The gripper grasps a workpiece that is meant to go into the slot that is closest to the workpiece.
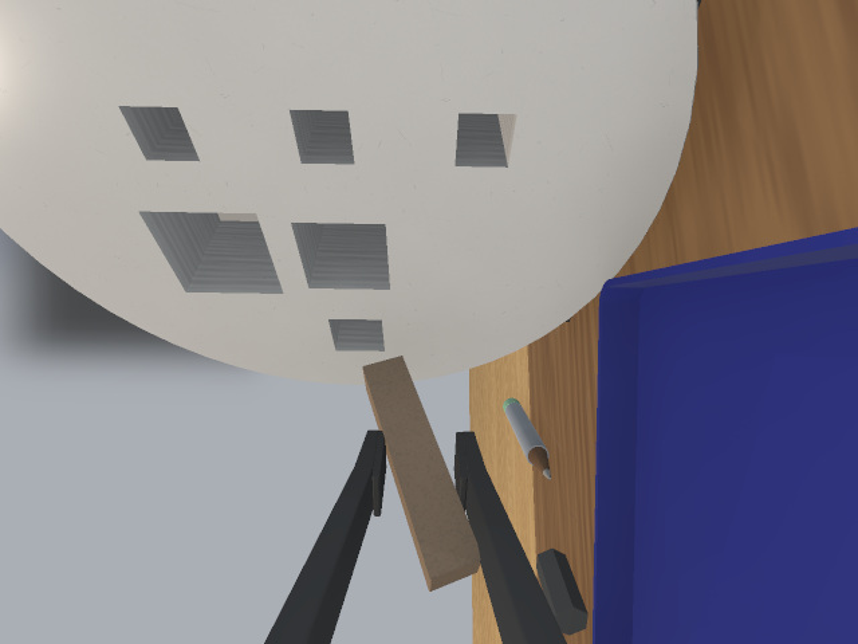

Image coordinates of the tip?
(383, 372)

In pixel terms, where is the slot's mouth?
(357, 335)

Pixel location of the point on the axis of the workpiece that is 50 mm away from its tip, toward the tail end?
(424, 487)

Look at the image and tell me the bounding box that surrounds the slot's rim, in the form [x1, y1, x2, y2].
[328, 319, 384, 351]

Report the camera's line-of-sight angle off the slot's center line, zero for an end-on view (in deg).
53°

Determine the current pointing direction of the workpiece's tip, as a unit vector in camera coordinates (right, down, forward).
[-0.34, -0.71, 0.62]

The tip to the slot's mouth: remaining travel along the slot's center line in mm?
14.7 mm

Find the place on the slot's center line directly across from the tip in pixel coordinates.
(353, 365)

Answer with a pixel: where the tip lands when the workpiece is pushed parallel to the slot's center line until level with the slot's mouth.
(386, 343)

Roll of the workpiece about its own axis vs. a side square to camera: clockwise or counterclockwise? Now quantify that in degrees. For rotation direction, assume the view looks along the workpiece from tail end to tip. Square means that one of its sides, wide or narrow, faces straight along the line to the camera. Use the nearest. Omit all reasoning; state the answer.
Clockwise, 8°

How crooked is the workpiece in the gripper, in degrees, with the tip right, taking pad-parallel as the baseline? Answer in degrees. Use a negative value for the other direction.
-20

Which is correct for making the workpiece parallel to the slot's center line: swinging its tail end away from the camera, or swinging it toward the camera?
Away

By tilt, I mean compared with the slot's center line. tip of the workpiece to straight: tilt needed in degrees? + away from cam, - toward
-5°

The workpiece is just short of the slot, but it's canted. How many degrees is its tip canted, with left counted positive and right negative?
+19°

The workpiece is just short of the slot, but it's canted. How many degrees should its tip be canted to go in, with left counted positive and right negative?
-19°
